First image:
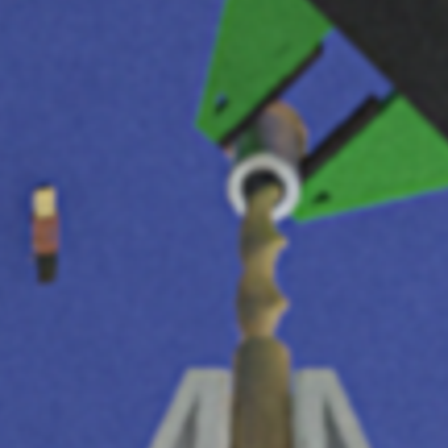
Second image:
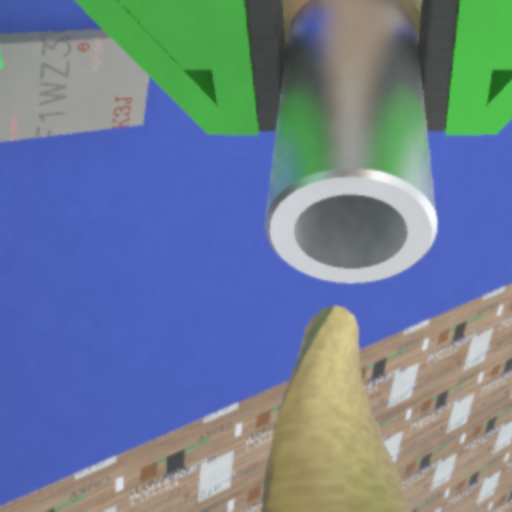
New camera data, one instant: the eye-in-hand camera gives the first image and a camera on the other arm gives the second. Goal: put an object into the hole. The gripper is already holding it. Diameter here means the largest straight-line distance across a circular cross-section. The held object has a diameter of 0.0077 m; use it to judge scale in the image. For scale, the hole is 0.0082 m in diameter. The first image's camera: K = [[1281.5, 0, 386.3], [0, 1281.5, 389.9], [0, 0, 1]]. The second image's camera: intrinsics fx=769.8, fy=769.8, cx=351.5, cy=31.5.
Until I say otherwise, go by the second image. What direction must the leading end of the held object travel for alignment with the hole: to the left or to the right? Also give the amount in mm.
right, 1 mm
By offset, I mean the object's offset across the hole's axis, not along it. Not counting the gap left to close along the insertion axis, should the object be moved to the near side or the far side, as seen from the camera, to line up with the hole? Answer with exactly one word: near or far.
far
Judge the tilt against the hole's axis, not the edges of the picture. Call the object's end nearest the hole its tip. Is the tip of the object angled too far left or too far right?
Too far left
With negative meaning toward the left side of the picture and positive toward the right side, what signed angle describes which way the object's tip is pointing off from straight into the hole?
-3°
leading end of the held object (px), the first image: (262, 200)
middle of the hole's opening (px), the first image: (263, 189)
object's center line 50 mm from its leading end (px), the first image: (261, 362)
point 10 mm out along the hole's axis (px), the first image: (261, 211)
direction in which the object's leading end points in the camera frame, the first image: [-0.08, -0.56, 0.83]
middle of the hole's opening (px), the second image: (350, 233)
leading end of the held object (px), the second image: (330, 341)
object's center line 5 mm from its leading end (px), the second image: (333, 425)
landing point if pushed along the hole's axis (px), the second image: (333, 220)
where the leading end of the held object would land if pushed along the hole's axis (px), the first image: (263, 179)
